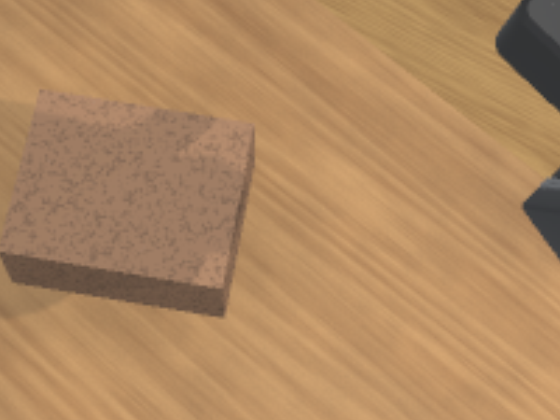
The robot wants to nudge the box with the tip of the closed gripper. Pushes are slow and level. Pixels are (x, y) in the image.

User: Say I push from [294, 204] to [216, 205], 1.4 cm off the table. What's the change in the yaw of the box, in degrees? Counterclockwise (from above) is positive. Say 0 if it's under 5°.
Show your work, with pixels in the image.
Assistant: In the image, it goes mostly left.
The center of mass is at [132, 203].
The push's line passes through the center of mass.
Pushing left, through the center of mass, slides it with almost no turn.
Answer: 0
